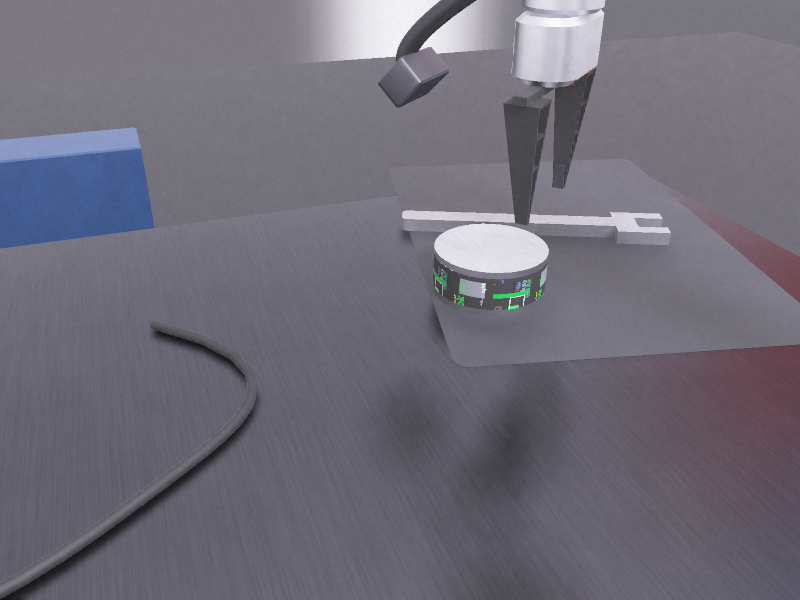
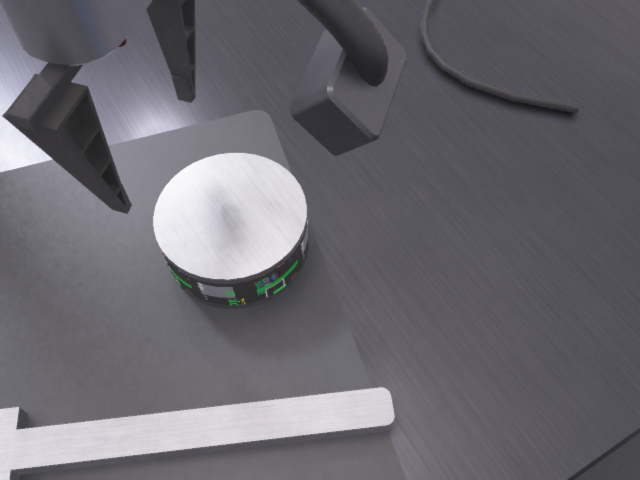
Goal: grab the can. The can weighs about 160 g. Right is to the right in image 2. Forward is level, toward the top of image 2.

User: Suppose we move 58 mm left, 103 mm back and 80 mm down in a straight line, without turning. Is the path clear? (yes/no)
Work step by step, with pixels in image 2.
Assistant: Path of the gripper's tip: (156, 150) to (55, 398)
Height above the table: 76 mm to -4 mm
After 116 mm, a finger hits the wrench at (41, 426).
Answer: no
